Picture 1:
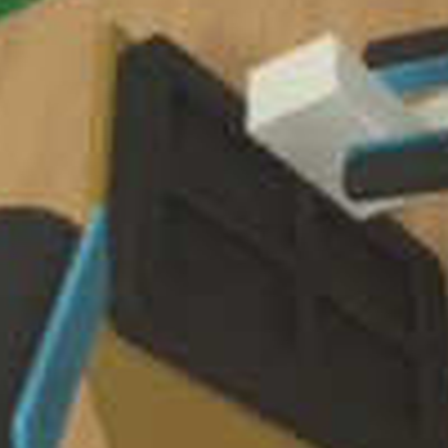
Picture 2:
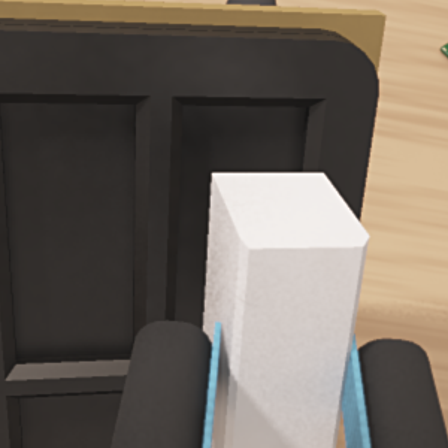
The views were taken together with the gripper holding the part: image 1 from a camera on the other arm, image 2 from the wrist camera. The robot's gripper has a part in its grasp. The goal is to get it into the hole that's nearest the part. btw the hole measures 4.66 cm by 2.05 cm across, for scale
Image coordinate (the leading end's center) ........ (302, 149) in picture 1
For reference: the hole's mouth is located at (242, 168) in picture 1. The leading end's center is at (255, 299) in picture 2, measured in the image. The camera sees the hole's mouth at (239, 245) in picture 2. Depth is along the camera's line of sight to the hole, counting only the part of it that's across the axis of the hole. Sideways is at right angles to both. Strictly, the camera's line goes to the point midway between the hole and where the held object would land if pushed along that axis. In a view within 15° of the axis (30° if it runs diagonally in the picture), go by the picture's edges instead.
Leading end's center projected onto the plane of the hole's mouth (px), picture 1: (248, 173)
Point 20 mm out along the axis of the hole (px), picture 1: (313, 137)
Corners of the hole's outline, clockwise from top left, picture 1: (178, 82), (301, 178), (303, 249), (175, 156)
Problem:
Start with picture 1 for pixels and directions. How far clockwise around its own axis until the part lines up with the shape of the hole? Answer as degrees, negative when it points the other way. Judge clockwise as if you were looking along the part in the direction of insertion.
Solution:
0.0
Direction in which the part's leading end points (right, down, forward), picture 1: [-0.84, 0.33, 0.43]
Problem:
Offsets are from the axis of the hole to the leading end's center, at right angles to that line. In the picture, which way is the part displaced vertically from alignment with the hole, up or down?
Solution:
Down
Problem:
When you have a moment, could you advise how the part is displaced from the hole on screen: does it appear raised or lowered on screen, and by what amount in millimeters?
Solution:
Lowered, 2 mm
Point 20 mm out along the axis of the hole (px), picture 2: (264, 302)
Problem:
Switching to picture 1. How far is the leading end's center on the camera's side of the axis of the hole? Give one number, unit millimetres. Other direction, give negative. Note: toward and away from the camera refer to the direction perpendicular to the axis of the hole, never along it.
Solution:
-1
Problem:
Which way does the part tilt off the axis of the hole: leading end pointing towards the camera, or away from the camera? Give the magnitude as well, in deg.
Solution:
0.0 degrees
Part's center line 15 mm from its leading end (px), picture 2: (276, 351)
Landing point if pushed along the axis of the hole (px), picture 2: (236, 256)
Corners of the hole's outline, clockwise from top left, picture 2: (184, 109), (312, 111), (284, 358), (174, 363)
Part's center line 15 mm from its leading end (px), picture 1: (357, 125)
